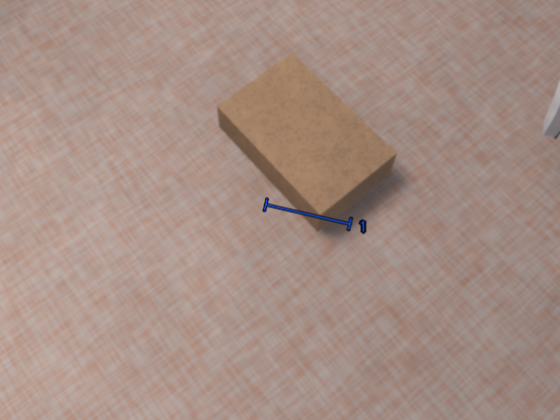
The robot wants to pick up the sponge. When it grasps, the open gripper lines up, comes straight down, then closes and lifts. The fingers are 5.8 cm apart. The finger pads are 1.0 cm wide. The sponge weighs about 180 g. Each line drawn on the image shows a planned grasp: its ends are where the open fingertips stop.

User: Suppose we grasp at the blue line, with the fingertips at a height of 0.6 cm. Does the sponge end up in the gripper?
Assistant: No
